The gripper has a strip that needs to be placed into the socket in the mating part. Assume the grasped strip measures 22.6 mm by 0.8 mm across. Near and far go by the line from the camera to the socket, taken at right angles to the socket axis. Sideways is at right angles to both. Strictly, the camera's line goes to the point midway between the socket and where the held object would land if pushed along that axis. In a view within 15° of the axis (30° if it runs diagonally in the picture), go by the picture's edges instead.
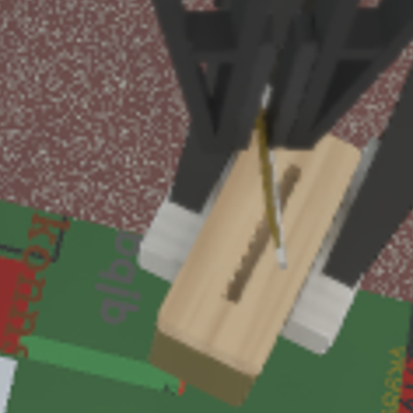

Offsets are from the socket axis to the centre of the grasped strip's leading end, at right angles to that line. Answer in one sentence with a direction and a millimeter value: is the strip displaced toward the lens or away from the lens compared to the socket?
It is displaced 4.5 mm toward the lens.
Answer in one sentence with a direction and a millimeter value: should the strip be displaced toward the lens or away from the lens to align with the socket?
It should be displaced 4.5 mm away from the lens.
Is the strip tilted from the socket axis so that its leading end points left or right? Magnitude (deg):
right, 10°
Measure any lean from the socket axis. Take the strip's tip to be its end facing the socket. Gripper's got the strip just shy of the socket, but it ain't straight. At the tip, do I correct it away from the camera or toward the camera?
Toward
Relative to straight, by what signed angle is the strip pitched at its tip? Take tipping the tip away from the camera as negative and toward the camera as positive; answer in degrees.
-11°
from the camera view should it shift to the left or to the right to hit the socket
to the right
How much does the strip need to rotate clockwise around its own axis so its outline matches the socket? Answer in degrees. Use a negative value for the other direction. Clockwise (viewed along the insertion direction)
30
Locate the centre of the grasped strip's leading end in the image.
[274, 184]
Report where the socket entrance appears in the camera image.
[264, 231]
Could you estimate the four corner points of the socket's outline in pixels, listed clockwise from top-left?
[289, 162], [302, 168], [237, 303], [223, 296]
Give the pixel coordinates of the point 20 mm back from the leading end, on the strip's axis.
[261, 129]
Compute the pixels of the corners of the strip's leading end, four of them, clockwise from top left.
[261, 104], [267, 103], [286, 268], [280, 268]
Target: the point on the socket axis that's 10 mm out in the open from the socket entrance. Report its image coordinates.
[274, 203]
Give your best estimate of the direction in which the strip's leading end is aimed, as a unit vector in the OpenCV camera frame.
[0.29, 0.24, 0.93]
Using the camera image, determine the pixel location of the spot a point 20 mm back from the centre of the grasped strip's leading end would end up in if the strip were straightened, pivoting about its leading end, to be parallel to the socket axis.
[300, 110]
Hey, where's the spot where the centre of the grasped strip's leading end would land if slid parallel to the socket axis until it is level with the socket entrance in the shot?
[248, 255]
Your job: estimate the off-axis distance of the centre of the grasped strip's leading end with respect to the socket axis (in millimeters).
4.6 mm
